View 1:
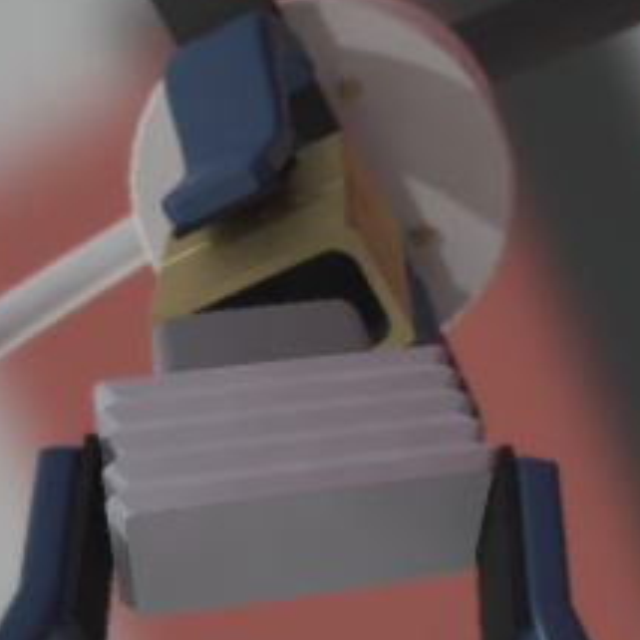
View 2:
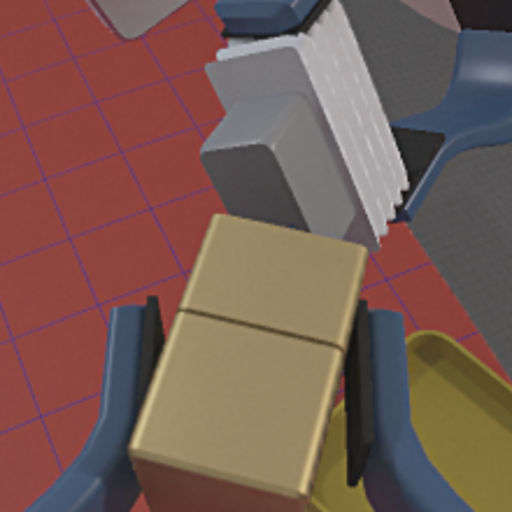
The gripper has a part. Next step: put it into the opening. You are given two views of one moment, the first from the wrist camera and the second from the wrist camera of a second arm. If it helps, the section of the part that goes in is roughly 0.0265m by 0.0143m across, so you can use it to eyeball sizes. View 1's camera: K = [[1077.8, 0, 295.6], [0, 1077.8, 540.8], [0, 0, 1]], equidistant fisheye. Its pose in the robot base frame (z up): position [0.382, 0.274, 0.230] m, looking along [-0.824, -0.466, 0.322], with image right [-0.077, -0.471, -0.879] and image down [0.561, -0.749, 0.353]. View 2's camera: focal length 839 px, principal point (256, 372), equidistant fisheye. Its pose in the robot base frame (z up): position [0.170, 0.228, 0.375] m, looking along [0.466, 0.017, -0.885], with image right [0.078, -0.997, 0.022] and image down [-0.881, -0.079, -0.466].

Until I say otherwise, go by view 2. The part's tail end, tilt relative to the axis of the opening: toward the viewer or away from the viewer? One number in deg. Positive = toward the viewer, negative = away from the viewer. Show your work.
Leading end at (263, 211)
30 mm back along its center line: (327, 112)
If it were straight, that would be at (305, 86)
The difference has a component of 15.5 px away from the viewer
At about 3.81 px/mm, that's 15.5 / 3.81 = 4.1 mm
Its tail end leans asin(4.1 / 30) = 8° that way, so its leading end points toward the viewer
Final answer: -8

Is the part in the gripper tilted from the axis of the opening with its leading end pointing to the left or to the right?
left

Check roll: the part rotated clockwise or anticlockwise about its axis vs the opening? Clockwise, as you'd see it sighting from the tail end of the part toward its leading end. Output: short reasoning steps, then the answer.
Across its leading end, its midline runs from (231, 147) to (292, 270)
Matched to the opening, that would run from (269, 151) to (258, 264)
So it's rolled about 29° clockwise
Final answer: clockwise
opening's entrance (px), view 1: (281, 330)
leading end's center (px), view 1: (254, 349)
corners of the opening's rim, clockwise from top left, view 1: (162, 326), (345, 241), (399, 336), (223, 411)
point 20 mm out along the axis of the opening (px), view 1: (277, 414)
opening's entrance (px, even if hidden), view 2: (285, 296)
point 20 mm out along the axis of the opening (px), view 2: (314, 195)
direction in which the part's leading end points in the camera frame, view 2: [-0.40, 0.74, -0.55]
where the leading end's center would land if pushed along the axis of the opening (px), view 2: (238, 286)
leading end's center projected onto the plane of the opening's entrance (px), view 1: (258, 292)

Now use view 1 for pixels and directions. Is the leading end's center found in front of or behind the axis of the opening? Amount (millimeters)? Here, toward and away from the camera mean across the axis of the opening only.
6.3 mm in front
